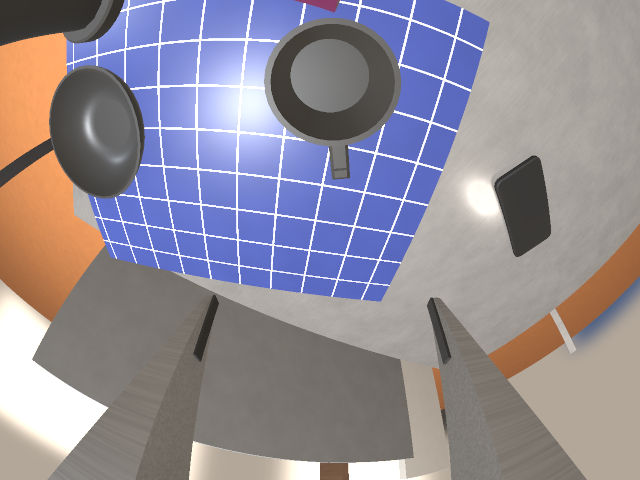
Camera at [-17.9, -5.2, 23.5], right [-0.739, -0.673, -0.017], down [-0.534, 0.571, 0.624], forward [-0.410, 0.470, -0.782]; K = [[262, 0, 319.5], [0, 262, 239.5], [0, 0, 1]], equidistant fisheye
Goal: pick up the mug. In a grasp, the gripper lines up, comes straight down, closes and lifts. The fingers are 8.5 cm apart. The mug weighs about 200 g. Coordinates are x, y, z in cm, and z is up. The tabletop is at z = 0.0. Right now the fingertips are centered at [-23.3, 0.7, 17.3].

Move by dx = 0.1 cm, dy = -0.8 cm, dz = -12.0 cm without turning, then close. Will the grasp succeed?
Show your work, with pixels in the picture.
Open fingertips: [273, 164] and [386, 165]
Their height above the table: 5.3 cm
Way in: clear.
The fingers overlap it by 2.6 cm from their tips.
Width at the pads: 1.1 cm
Once gripped, the pads press on it head-on.
Weight: about 200 g
Center of mass: [331, 86], 5.7 cm horizontally from the middle of where it's gripped
The pads can hold that.
Answer: Yes
